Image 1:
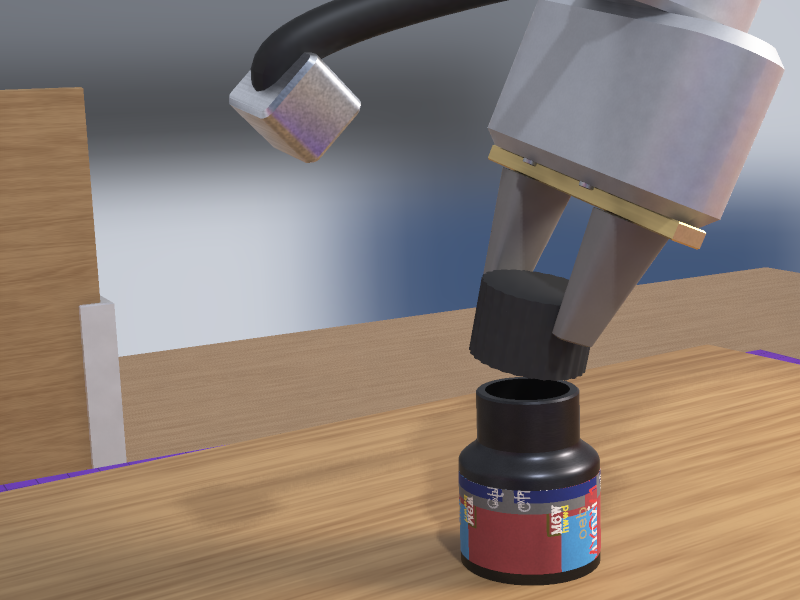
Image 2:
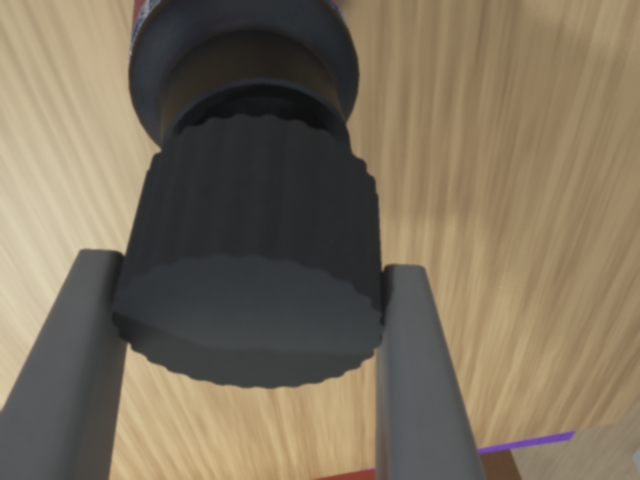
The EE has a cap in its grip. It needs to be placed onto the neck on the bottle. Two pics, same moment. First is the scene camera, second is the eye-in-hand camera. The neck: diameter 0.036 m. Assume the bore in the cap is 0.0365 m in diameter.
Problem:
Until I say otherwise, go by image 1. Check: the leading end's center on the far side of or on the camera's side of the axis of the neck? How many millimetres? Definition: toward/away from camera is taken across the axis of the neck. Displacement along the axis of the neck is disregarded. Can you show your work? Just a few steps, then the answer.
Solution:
Image 1: leading end at (527, 358), neck at (527, 388)
Image 2: leading end at (262, 202), neck at (258, 163)
Let g be the gap along the axis, d the offset away from image 1's camera, and s the offset to the right in image 1
s ≈ 0.1 mm
In image 1 it looks 10.4 mm out along the axis: 0.97 g + 0.26 d = 10.4
In image 2 it looks -0.2 mm across the axis (right is positive): 0.79 d - 0.61 s = -0.2
Solving: g = 10.8 mm, d = -0.2 mm
Answer: 0.2 mm to the camera's side
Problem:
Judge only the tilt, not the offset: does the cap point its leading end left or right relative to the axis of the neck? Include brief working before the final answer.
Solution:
Leading end at (527, 358)
20 mm back along its center line: (537, 304)
If it were straight, that would be at (526, 302)
The difference has a component of 11.5 px right
At about 2.93 px/mm, that's 11.5 / 2.93 = 3.9 mm
Its rear end leans asin(3.9 / 20) = 11° that way, so its leading end points left
Answer: Left
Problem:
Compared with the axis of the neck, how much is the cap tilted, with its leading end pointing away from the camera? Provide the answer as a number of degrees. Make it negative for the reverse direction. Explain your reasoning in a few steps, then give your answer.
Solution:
If it were straight, the cap would be seen about 77° from end-on
It's seen about 72° from end-on
Its rear end leans 77 - 72 = 5° towards the camera, so its leading end points away from the camera
Answer: 5
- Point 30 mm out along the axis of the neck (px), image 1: (525, 304)
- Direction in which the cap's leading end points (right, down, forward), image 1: [-0.15, 0.95, 0.27]
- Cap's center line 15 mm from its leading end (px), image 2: (255, 272)
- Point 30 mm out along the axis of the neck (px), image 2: (276, 284)
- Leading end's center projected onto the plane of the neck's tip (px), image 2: (257, 163)
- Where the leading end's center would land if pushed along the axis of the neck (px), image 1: (527, 389)
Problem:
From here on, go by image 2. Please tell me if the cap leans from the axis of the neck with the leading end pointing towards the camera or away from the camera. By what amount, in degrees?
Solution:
6 deg towards
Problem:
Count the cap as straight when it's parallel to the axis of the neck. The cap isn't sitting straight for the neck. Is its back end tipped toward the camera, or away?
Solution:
Away
